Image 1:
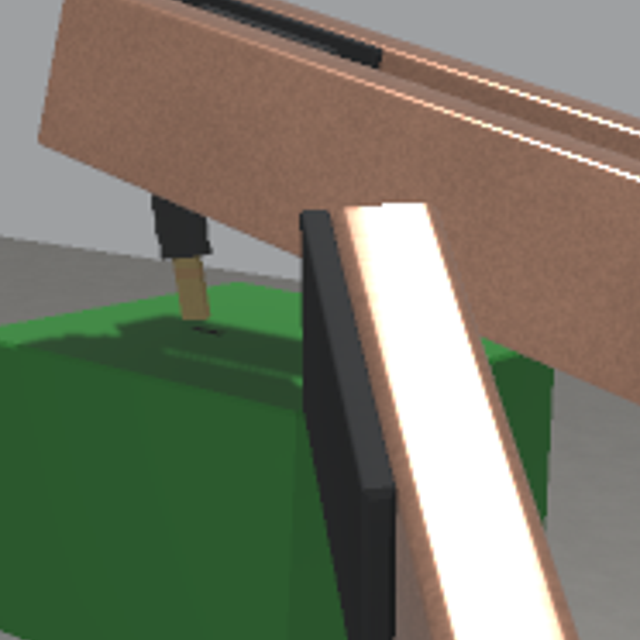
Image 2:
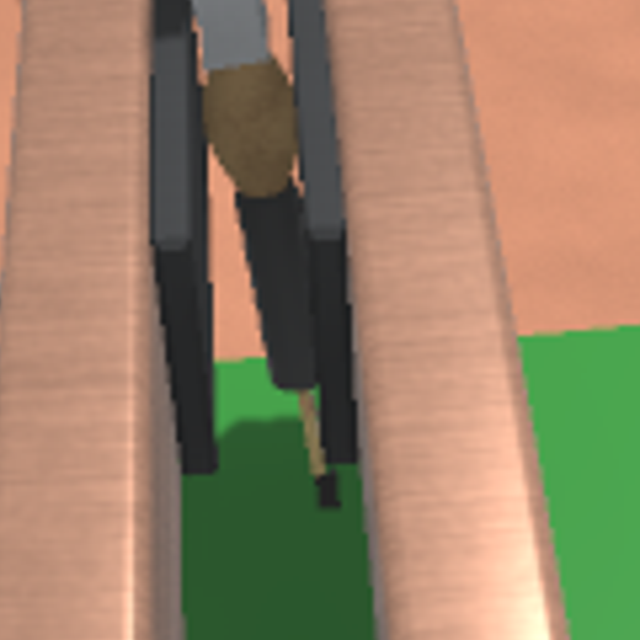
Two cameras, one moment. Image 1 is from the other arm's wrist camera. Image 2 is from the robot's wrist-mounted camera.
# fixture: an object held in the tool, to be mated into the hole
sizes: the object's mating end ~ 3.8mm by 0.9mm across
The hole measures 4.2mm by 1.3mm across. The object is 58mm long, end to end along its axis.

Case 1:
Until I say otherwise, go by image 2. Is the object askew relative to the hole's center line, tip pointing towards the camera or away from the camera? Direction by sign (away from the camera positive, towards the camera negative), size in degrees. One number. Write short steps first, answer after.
If it were straight, the object would be seen about 53° from end-on
It's seen about 63° from end-on
Its top leans 63 - 53 = 10° away from the camera, so its tip points towards the camera
=> -10

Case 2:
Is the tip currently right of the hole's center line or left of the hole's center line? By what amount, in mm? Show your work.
Tip at x=319, y=464, hole at x=327, y=490
Gap along the axis ≈ 1.3 mm
Pushed straight in, it lands at x=320, y=478
Its miss has a component of 6.6 px left
Scale that way ≈ 14.2 px/mm
Offset = 6.6 / 14.2 = 0.5 mm
=> 0.5 mm left

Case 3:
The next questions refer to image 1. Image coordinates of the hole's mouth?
x=208, y=331

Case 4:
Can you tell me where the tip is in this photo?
x=196, y=318

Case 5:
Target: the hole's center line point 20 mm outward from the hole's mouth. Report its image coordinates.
x=214, y=161

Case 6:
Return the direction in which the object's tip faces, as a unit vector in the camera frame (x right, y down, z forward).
[0.16, 0.99, 0.04]

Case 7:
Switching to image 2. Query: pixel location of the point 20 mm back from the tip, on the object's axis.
x=268, y=206

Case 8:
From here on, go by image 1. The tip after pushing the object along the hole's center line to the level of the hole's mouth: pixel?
x=196, y=329
